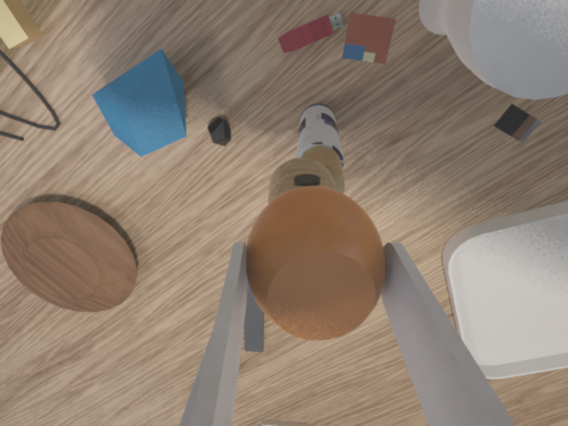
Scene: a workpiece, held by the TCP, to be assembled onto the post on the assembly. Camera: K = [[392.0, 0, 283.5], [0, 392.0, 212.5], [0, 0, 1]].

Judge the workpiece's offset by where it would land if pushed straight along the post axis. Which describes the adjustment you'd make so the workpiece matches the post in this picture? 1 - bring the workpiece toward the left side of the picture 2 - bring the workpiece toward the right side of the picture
2
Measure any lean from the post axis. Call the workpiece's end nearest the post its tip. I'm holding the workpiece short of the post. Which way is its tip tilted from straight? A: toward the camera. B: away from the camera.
B
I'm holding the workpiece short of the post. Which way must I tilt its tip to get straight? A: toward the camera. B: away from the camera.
A
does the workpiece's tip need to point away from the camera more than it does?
no
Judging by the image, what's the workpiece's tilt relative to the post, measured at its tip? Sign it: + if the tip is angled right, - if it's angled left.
-5°
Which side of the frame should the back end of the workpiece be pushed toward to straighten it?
Left
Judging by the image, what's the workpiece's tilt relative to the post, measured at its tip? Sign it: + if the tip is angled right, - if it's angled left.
-5°
